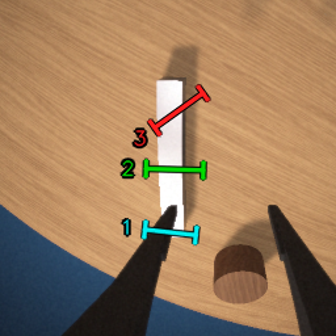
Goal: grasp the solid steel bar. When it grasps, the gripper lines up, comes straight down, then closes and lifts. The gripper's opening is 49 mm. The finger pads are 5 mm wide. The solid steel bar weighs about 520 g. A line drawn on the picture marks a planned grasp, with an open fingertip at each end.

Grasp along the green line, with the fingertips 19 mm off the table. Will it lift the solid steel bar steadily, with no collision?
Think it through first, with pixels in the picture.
Open fingertips: (146, 168) and (203, 170)
Way in: clear.
The fingers overlap it by 5 mm from their tips.
Width at the pads: 19 mm
Once gripped, the pads press on it head-on.
Weight: about 520 g
Center of mass: (172, 163), 3 mm horizontally from the middle of where it's gripped
The pads can hold that.
Answer: Yes.
